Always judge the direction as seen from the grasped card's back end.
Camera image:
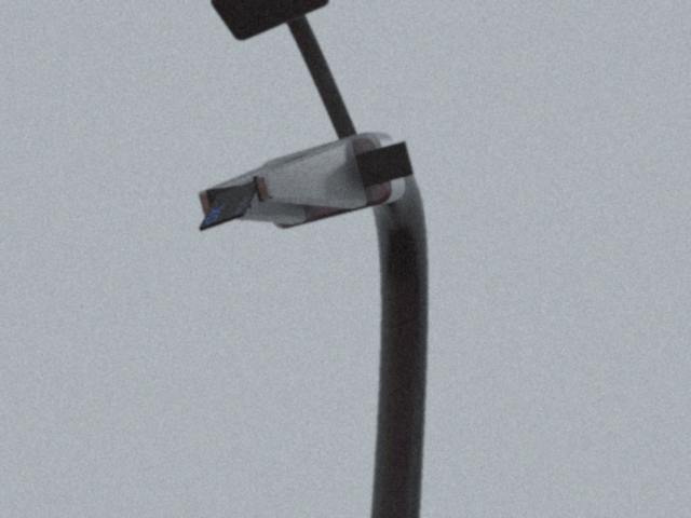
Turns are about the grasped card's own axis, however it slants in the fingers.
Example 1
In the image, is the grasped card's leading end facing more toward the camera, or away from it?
Toward
